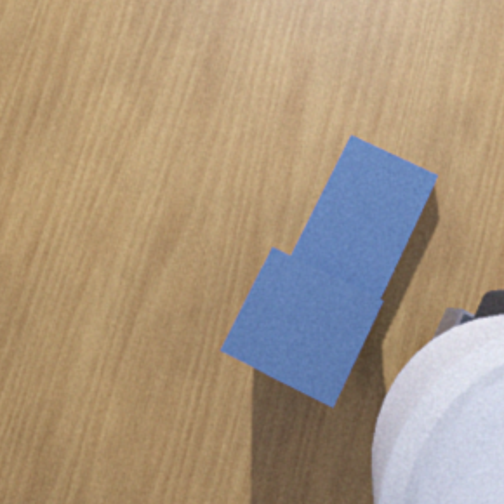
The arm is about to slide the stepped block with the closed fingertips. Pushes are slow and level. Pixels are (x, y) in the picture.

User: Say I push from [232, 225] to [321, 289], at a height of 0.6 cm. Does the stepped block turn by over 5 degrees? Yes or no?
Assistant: No
